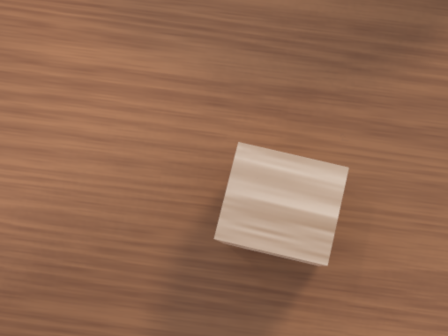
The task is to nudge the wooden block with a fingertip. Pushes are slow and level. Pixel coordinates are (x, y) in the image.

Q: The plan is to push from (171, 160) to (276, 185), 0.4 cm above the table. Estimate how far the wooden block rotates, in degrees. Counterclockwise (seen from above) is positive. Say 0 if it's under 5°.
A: -36
